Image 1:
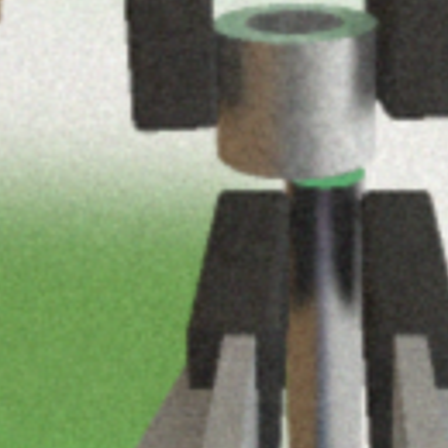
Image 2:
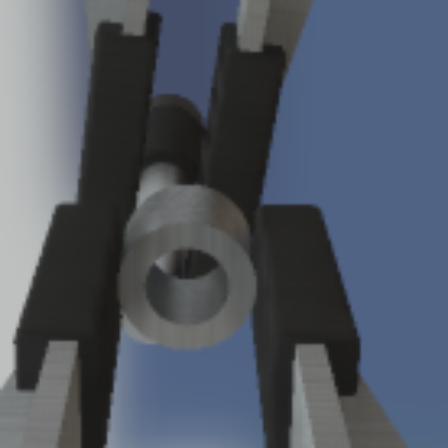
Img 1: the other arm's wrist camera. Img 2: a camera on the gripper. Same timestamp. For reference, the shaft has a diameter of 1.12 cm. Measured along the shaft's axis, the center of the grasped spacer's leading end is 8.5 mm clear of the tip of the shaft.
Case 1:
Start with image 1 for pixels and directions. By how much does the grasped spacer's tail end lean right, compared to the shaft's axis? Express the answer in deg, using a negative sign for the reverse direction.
0
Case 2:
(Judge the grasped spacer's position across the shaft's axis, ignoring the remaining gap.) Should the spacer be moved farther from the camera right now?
Yes
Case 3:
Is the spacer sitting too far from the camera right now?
No
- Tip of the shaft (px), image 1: (324, 172)
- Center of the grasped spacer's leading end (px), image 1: (296, 152)
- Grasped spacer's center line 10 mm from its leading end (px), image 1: (294, 72)
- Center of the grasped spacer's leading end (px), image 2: (187, 244)
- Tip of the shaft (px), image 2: (152, 313)
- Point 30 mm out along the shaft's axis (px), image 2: (143, 408)
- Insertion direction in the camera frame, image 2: [0.03, -0.39, 0.92]
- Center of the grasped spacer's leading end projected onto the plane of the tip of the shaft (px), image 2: (188, 223)
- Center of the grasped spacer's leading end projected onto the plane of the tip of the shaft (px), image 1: (296, 217)
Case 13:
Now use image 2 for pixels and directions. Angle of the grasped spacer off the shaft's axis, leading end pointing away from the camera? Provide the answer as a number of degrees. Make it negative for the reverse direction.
1
